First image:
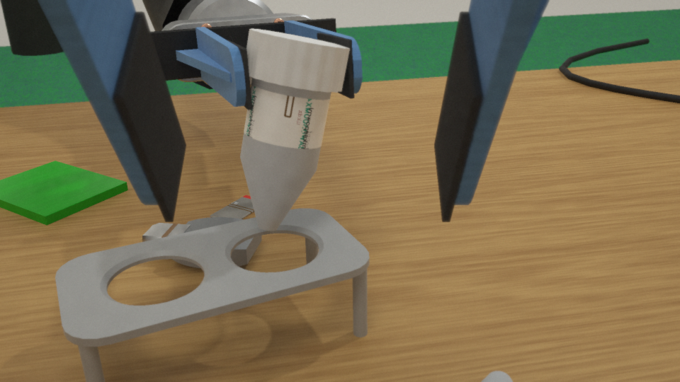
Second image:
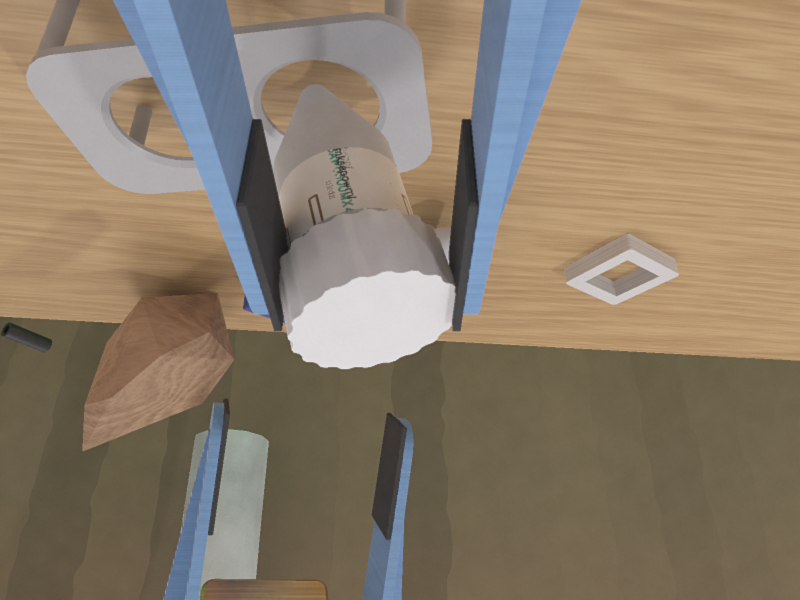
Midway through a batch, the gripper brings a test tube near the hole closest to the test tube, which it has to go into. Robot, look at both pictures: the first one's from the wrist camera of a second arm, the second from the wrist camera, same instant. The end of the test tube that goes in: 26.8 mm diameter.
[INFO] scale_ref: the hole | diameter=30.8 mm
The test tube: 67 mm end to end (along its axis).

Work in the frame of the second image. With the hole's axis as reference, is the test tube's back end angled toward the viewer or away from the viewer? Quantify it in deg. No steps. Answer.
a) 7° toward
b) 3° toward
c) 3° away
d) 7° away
a
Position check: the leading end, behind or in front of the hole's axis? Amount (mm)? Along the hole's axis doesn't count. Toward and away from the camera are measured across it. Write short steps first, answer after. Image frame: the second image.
The second image: leading end at (314, 95), hole at (320, 111)
The first image: leading end at (267, 227), hole at (274, 247)
Let g be the gap along the axis, d the offset away from the second image's camera, and s the offset to the right in the second image
s ≈ -1.8 mm
In the second image it looks -3.5 mm out along the axis: 0.71 g + 0.7 d + 0.01 s = -3.5
In the first image it looks 7.1 mm out along the axis: 0.88 g - 0.48 d + 0.01 s = 7.1
Solving: g = 3.5 mm, d = -8.5 mm
So: In front, 8.5 mm
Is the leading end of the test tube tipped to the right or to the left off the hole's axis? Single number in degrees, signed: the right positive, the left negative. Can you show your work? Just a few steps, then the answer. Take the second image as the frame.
Leading end at (314, 95)
50 mm back along its center line: (357, 255)
If it were straight, that would be at (299, 271)
The difference has a component of 56.3 px to the right
At about 4.9 px/mm, that's 56.3 / 4.9 = 11.5 mm
Its back end leans asin(11.5 / 50) = 13° that way, so its leading end points to the left
So: -13
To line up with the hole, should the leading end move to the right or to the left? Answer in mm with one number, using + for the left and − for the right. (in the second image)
-1.8
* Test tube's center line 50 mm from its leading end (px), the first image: (291, 89)
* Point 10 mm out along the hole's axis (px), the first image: (272, 221)
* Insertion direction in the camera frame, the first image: [0.02, 0.91, 0.40]
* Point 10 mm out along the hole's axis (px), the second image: (318, 140)
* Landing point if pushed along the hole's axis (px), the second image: (315, 85)
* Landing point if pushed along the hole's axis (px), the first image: (268, 236)
